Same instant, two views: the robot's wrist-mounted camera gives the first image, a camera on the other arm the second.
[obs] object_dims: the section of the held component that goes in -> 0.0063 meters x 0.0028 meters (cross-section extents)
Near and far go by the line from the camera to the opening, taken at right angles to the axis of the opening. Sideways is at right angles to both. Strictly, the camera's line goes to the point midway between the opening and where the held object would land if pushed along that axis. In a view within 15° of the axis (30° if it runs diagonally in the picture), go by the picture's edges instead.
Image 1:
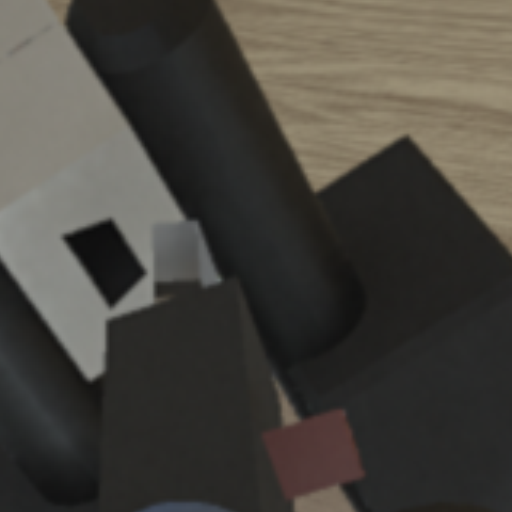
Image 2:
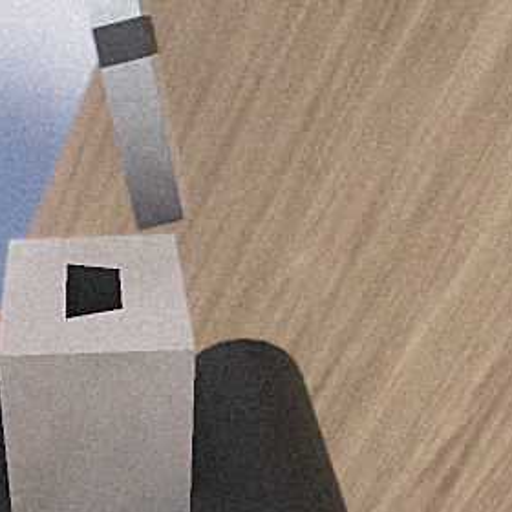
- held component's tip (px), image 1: [188, 258]
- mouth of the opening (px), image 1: [108, 259]
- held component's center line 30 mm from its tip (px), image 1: [201, 492]
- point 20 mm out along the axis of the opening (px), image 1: [208, 431]
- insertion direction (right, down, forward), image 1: [-0.35, -0.67, 0.66]
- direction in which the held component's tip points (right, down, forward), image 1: [-0.04, -0.60, 0.80]
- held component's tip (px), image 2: [165, 216]
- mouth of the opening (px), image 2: [93, 289]
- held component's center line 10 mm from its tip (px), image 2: [129, 49]
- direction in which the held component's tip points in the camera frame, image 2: [0.24, 0.91, 0.33]
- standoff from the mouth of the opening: 4.8 mm
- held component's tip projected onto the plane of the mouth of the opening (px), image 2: [165, 286]
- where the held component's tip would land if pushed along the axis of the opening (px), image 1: [165, 221]
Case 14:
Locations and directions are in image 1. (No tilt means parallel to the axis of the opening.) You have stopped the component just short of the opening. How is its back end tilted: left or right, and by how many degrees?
Left, 12°
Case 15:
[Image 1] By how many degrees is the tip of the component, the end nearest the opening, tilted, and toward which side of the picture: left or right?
12° to the right
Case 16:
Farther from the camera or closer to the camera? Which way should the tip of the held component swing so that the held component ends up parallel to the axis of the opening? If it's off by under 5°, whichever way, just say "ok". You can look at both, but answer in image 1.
closer
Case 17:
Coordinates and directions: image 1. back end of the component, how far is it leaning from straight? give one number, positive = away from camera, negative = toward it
-16°
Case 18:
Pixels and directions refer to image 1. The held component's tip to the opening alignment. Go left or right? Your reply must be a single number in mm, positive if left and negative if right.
4.6
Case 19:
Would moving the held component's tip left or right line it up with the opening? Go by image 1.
left
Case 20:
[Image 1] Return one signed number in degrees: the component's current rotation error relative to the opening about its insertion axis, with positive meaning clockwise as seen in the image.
9
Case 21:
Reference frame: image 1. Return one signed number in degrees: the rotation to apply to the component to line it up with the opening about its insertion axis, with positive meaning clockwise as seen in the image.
-9
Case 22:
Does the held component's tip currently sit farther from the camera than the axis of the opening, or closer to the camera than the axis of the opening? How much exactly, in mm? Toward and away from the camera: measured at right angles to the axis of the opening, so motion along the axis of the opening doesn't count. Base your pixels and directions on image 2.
farther, 0.3 mm
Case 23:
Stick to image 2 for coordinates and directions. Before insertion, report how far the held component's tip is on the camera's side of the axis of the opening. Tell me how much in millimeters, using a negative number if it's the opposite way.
-0.3
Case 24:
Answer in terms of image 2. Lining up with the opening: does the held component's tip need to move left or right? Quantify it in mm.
left, 4.6 mm
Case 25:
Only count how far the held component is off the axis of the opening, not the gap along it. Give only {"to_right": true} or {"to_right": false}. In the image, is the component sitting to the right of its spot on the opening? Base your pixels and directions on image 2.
{"to_right": true}
